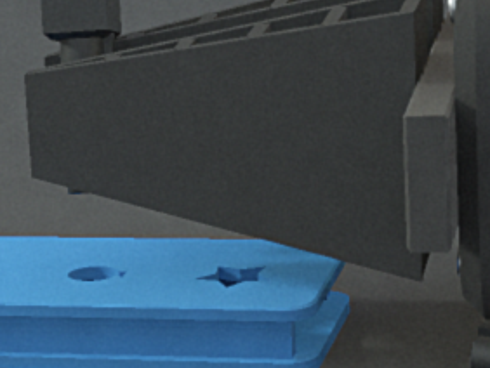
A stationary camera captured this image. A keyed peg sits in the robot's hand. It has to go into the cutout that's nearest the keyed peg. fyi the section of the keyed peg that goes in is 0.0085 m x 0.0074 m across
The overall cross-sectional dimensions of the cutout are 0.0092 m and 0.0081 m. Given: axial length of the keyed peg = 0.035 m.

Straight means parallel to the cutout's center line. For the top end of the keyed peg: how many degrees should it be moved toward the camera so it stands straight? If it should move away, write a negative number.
+15°
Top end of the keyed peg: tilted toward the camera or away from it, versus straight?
Away
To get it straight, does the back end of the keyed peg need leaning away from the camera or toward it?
Toward the camera
